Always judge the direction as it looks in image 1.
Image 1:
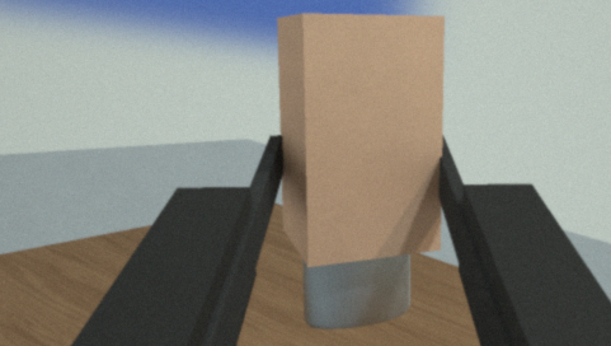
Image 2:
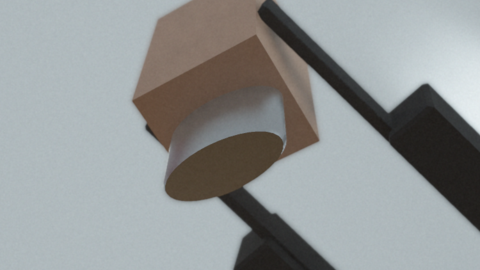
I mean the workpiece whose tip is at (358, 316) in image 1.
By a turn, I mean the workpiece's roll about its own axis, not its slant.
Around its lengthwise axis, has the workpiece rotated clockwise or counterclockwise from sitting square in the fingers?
counterclockwise
